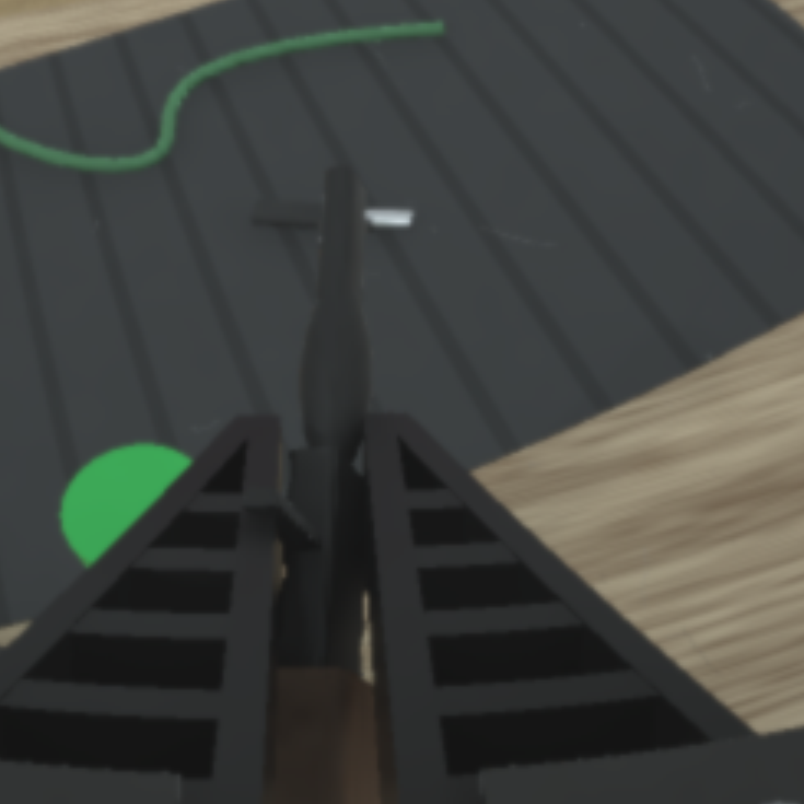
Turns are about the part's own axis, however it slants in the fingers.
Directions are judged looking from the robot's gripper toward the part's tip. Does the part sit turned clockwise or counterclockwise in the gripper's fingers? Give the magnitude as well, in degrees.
Counterclockwise, 18 degrees
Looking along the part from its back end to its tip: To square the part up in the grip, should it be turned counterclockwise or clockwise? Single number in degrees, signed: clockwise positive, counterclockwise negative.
+18
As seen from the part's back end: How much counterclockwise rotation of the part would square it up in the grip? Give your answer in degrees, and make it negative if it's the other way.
-18
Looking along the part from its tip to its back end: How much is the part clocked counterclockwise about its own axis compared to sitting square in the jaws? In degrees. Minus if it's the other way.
-18
